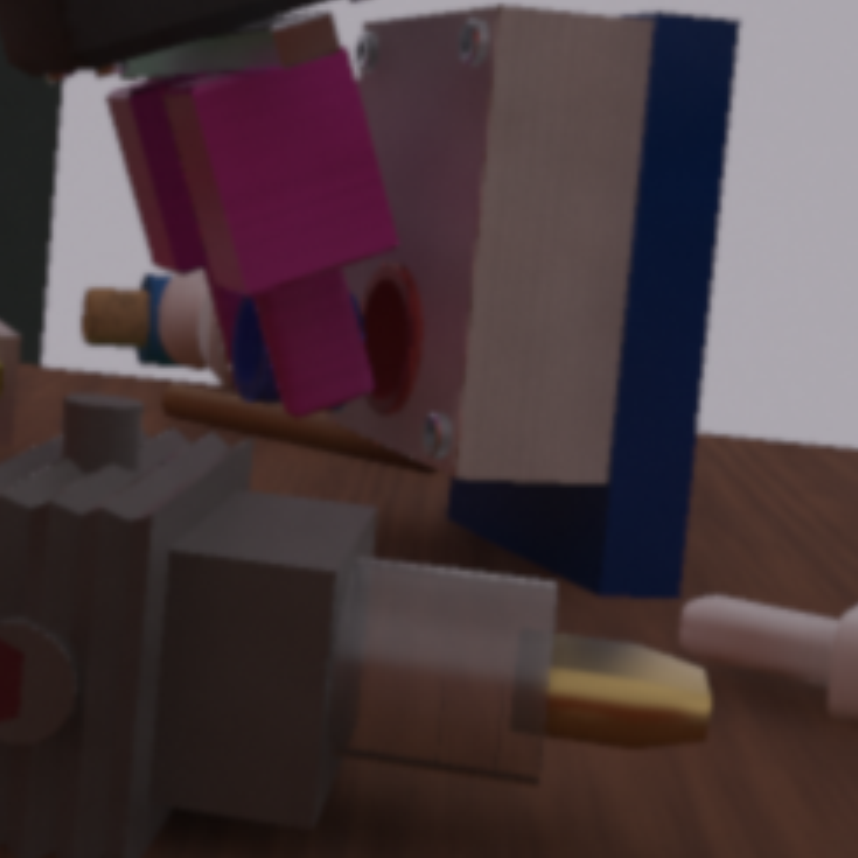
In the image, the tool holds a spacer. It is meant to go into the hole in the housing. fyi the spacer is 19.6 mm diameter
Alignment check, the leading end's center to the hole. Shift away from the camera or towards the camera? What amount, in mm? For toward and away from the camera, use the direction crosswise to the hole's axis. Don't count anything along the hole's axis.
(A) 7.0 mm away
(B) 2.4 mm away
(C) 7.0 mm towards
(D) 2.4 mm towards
D
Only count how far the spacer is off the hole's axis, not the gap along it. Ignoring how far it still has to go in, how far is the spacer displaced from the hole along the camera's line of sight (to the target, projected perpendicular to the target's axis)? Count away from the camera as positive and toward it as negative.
+2.4 mm
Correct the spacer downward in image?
No
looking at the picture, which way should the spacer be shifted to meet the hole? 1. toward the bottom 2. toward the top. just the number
2
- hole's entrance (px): (382, 338)
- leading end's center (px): (339, 349)
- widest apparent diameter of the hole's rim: 123 px
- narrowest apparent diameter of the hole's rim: 48 px
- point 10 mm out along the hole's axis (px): (325, 335)
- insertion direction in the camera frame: [0.97, 0.06, 0.25]
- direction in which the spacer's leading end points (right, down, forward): [0.96, 0.09, 0.25]
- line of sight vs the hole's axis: 67 degrees
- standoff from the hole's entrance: 6.4 mm
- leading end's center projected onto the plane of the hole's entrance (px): (376, 351)
